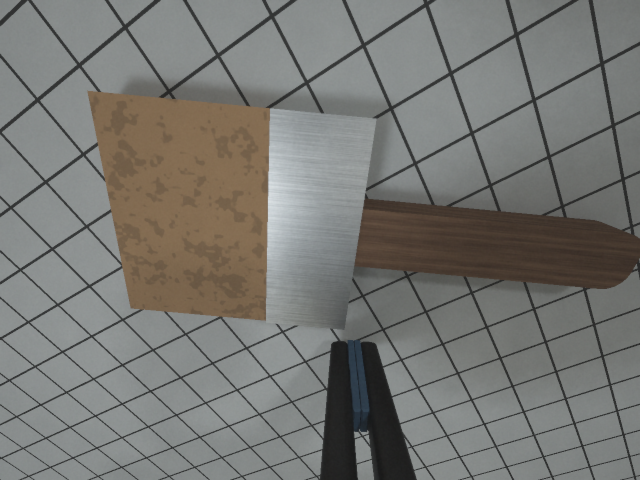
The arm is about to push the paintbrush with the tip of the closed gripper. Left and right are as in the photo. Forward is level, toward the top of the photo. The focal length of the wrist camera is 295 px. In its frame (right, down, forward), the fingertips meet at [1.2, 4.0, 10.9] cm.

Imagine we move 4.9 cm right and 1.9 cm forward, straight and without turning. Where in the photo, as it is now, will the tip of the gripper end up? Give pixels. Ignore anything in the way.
[501, 308]

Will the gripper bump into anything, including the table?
No.

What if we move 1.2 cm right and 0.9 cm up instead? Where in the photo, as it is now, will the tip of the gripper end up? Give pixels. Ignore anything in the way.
[391, 369]
